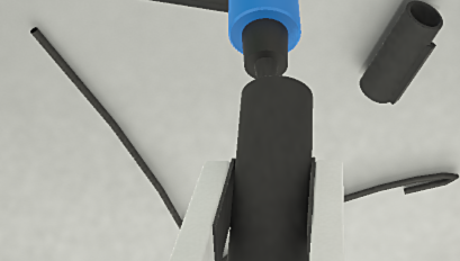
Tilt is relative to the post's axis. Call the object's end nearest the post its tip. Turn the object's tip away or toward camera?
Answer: away

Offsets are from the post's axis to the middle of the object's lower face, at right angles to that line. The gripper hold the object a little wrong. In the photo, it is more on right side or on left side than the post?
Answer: Right side

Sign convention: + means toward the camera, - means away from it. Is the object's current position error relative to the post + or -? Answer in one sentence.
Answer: The error is +.

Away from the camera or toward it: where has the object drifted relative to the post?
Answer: Toward it

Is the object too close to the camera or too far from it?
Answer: Too close

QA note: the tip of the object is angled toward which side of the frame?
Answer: Right

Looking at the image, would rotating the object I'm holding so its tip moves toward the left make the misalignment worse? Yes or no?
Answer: No
